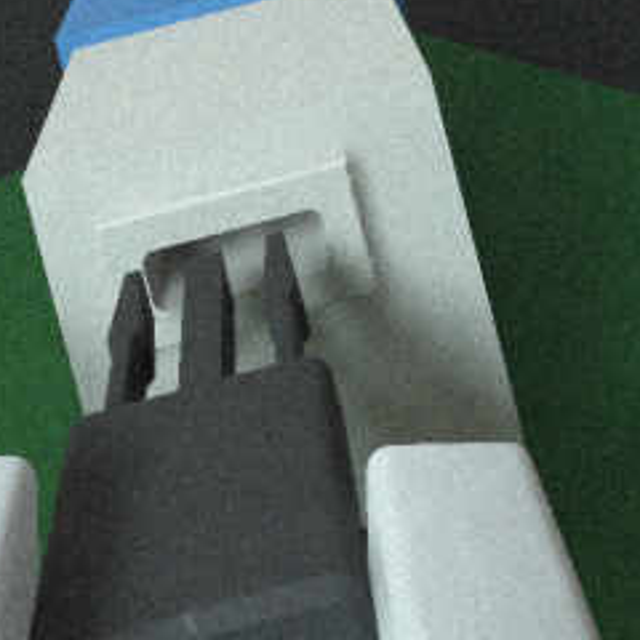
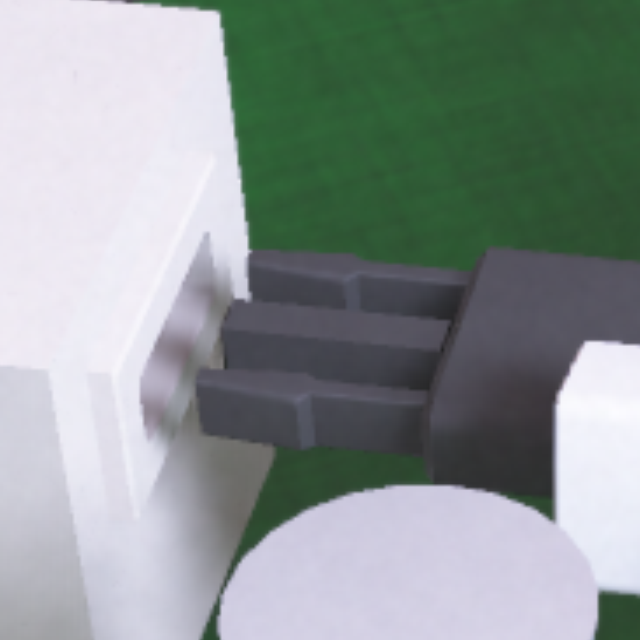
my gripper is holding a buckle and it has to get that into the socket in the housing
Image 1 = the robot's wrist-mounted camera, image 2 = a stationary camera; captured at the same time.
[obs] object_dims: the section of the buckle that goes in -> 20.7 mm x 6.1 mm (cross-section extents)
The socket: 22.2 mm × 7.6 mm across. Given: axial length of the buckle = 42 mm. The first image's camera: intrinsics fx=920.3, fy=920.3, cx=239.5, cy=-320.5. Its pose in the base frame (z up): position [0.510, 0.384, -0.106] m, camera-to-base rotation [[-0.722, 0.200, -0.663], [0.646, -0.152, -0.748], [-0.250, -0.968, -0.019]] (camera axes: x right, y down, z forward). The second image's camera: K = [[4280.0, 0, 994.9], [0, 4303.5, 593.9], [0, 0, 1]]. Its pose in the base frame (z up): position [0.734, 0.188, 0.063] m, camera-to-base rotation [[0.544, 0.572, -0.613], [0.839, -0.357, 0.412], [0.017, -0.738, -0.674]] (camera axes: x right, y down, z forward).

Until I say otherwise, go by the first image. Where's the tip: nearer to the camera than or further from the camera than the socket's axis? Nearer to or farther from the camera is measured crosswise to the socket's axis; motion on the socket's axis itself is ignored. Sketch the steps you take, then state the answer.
The first image: tip at (210, 277), socket at (237, 260)
The second image: tip at (227, 340), socket at (178, 335)
Let g be the gap along the axis, d the offset away from the first image's camera, and s the offset to the right in the first image
s ≈ -3.2 mm
In the first image it looks 1.6 mm out along the axis: 0.55 g + 0.84 d + 0.02 s = 1.6
In the second image it looks 4.2 mm out along the axis: 0.96 g + 0.12 d + 0.25 s = 4.2
Solving: g = 5.4 mm, d = -1.6 mm
So: nearer

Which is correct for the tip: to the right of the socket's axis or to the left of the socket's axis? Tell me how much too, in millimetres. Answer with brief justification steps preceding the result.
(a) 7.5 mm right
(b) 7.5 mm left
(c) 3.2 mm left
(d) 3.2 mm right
Tip at (210, 277), socket at (237, 260)
Gap along the axis ≈ 5.4 mm
Pushed straight in, it lands at (210, 247)
Its miss has a component of 26.9 px to the left
Scale that way ≈ 8.38 px/mm
Offset = 26.9 / 8.38 = 3.2 mm
So: c

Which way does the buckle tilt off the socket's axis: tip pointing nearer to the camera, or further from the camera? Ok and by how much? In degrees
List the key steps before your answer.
Tip at (210, 277)
30 mm back along its center line: (205, 525)
If it were straight, that would be at (203, 525)
The difference has a component of 0.6 px further from the camera
At about 12.19 px/mm, that's 0.6 / 12.19 = 0.0 mm
Its rear end leans asin(0.0 / 30) = 0° that way
So: 0 degrees
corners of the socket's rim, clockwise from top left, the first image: (139, 254), (319, 206), (335, 266), (155, 314)
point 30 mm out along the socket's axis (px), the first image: (241, 484)
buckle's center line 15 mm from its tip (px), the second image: (395, 357)
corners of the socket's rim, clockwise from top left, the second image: (208, 224), (217, 291), (147, 449), (137, 382)
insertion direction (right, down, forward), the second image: [-0.99, -0.11, 0.09]
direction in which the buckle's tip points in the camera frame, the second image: [-0.99, -0.10, 0.08]
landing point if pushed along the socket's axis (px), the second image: (166, 334)
